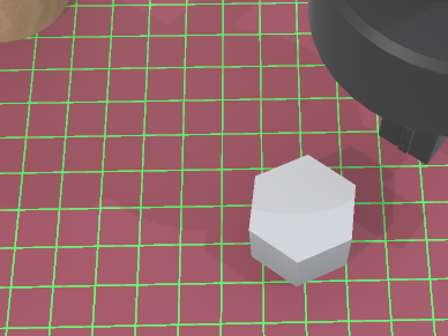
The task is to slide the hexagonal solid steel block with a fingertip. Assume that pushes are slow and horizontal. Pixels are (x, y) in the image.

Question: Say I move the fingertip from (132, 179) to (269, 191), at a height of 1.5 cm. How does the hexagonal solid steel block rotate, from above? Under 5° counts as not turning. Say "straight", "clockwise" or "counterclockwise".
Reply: clockwise
